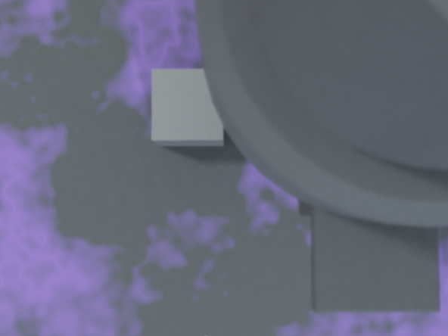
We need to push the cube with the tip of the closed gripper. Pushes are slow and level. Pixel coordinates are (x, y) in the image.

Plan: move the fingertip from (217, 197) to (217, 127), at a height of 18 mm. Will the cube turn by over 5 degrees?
Yes
